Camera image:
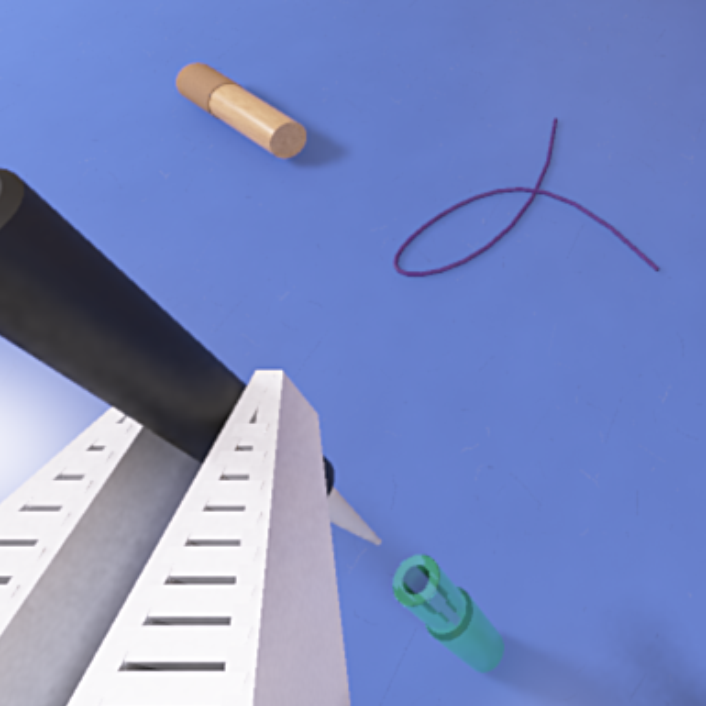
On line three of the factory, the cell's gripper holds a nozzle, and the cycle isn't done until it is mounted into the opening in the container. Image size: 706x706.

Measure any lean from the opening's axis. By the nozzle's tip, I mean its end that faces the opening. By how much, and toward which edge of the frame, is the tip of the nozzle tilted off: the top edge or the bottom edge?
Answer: 2.6° toward the top edge
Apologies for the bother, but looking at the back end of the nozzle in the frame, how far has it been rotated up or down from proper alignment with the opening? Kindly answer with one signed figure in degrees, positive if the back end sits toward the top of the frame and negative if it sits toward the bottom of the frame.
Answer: -2.6°
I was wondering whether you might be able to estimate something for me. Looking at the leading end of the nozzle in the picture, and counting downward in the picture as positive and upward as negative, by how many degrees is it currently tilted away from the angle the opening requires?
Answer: -2.6°
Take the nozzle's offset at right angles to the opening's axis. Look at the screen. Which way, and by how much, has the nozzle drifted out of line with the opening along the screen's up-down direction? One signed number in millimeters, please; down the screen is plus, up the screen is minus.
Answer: +3 mm
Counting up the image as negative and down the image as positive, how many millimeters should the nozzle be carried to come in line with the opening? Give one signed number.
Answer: -3 mm
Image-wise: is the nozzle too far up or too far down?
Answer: Too far down
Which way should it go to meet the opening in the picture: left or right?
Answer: Left
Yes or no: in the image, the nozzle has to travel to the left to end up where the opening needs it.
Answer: Yes
